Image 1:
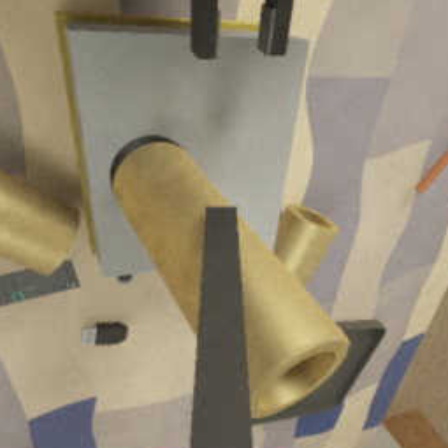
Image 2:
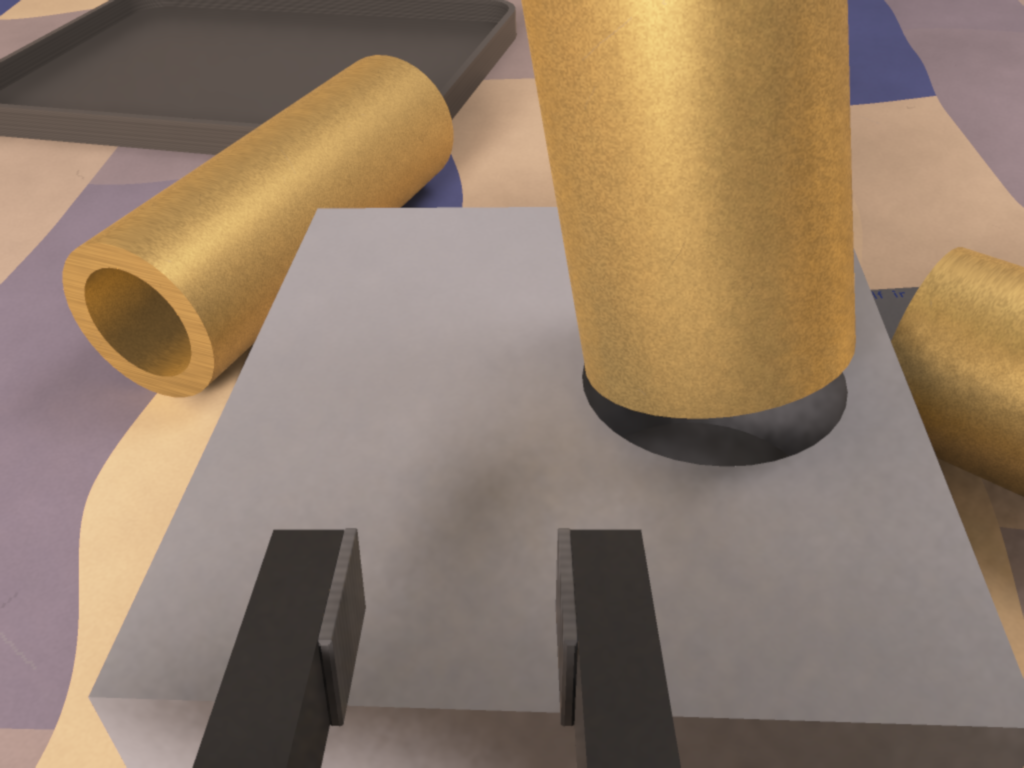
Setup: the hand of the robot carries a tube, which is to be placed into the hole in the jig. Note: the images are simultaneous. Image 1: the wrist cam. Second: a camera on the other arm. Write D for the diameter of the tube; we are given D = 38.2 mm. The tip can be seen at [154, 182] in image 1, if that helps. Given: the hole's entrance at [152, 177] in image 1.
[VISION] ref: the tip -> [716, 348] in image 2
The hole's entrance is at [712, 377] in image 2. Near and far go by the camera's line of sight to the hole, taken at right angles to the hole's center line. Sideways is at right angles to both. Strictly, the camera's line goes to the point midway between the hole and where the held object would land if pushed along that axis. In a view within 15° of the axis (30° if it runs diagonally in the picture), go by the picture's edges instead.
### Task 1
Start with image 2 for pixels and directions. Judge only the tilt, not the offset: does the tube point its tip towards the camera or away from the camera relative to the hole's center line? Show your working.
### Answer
If it were straight, the tube would be seen about 54° from end-on
It's seen about 63° from end-on
Its back end leans 63 - 54 = 9° away from the camera, so its tip points towards the camera
Answer: Towards
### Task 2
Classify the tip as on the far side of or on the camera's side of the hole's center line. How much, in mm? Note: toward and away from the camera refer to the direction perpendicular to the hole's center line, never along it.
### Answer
0.0 mm
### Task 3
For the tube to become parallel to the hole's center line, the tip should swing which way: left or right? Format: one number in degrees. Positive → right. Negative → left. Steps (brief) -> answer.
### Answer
Tip at [716, 348]
30 mm back along its center line: [695, 144]
If it were straight, that would be at [736, 155]
The difference has a component of 42.0 px left
At about 7.98 px/mm, that's 42.0 / 7.98 = 5.3 mm
Its back end leans asin(5.3 / 30) = 10° that way, so its tip points right
Answer: -10
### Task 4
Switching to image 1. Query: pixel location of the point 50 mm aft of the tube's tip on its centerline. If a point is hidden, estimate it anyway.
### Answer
[205, 252]
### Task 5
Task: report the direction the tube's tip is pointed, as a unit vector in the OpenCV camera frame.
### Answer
[-0.48, -0.67, 0.57]
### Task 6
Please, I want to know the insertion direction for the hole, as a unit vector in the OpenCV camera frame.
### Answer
[-0.36, -0.58, 0.73]
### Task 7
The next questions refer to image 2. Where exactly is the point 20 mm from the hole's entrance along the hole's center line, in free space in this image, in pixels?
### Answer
[724, 260]
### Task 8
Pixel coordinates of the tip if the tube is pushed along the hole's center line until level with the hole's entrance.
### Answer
[713, 377]
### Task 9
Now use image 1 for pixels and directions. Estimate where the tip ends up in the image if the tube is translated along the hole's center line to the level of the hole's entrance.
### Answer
[151, 177]
